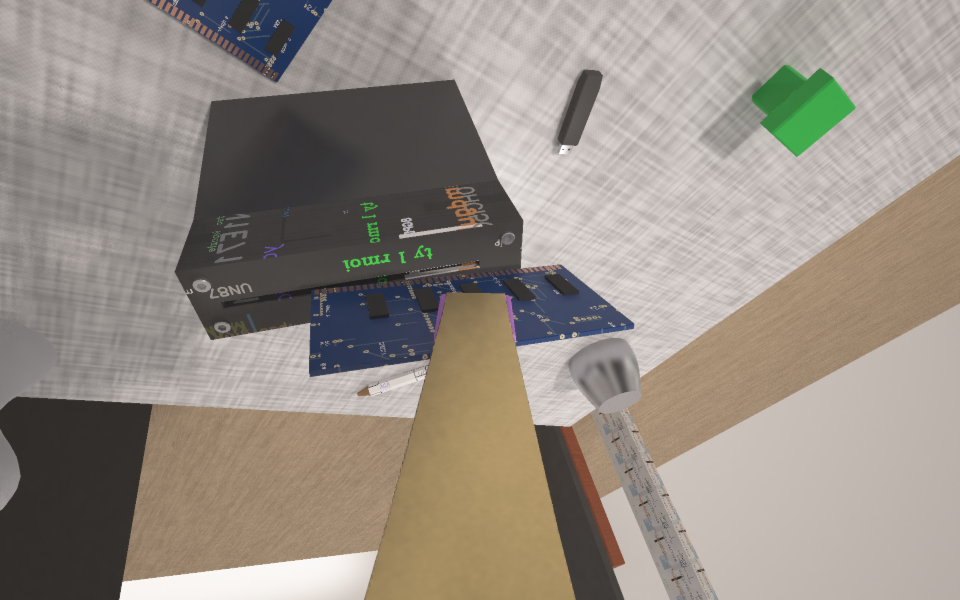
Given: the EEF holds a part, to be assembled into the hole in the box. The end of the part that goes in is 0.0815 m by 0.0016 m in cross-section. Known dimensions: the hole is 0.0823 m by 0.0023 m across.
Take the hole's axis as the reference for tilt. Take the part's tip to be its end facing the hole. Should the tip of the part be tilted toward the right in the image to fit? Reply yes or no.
yes
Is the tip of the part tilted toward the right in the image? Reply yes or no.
no
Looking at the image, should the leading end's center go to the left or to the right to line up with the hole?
left
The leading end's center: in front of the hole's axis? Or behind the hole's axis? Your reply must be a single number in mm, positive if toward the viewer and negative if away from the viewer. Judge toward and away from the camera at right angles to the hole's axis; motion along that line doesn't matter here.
0.8
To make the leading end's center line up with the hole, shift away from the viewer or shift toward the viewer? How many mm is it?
0.8 mm away
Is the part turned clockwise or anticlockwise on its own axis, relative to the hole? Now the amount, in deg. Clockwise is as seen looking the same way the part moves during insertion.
5 degrees clockwise
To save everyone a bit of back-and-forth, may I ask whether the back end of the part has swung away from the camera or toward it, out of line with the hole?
Toward
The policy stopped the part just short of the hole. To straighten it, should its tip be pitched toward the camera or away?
Its tip should be pitched toward the camera.
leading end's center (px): [444, 278]
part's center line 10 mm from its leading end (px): [452, 290]
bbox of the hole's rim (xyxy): [224, 261, 475, 308]
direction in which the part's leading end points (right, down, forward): [-0.29, -0.41, 0.86]
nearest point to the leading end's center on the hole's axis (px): [358, 298]
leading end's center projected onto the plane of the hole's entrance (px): [440, 264]
